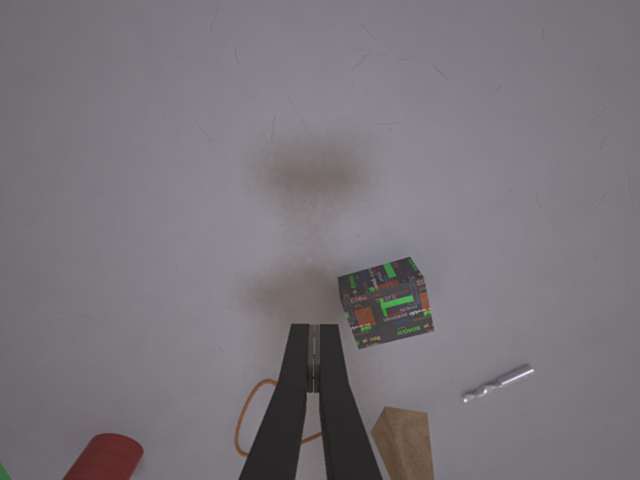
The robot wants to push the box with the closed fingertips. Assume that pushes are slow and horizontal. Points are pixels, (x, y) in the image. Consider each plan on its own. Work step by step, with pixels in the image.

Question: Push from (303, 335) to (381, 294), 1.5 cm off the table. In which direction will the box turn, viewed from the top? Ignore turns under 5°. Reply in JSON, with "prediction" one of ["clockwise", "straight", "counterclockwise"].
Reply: Center of mass: (384, 303)
Looking along the push, its line passes 0.9 cm left of the center of mass.
Pushing on the left turns it clockwise.
Answer: {"prediction": "clockwise"}

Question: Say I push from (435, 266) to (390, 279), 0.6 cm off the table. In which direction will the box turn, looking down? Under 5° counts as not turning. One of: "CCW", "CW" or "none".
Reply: Center of mass: (384, 303)
Looking along the push, its line passes 1.5 cm right of the center of mass.
Pushing on the right turns it counterclockwise.
Answer: CCW

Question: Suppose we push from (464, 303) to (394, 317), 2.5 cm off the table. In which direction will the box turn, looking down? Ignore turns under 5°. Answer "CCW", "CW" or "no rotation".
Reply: Center of mass: (384, 303)
Looking along the push, its line passes 0.8 cm left of the center of mass.
Pushing on the left turns it clockwise.
Answer: CW

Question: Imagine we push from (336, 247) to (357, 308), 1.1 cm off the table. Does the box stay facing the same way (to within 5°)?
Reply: Center of mass: (384, 303)
Looking along the push, its line passes 2.3 cm right of the center of mass.
Pushing on the right turns it counterclockwise.
Answer: No.

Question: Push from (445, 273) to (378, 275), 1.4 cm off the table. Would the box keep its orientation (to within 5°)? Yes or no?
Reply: Center of mass: (384, 303)
Looking along the push, its line passes 2.7 cm right of the center of mass.
Pushing on the right turns it counterclockwise.
Answer: No

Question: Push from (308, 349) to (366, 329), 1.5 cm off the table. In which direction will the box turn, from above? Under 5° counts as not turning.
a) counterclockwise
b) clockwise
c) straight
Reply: Center of mass: (384, 303)
Looking along the push, its line passes 2.1 cm right of the center of mass.
Pushing on the right turns it counterclockwise.
Answer: a
